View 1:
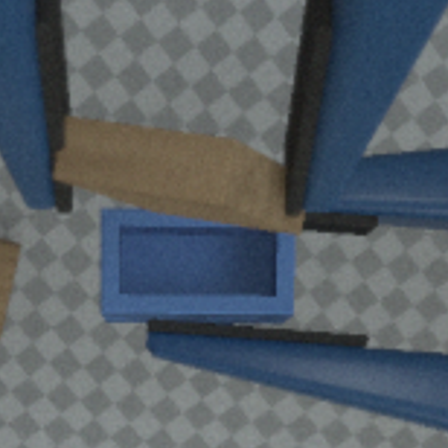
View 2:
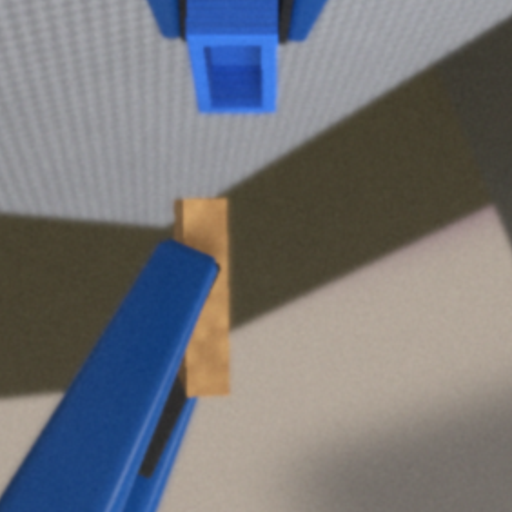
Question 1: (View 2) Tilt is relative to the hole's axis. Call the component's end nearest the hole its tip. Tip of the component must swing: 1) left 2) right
2
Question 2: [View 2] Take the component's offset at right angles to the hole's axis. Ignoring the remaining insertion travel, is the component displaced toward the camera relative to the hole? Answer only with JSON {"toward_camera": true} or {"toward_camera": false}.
{"toward_camera": true}
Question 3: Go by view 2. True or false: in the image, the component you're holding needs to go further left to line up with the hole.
False
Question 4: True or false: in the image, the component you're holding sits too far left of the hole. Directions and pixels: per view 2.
True
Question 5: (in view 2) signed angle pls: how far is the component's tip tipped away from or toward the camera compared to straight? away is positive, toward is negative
-21°
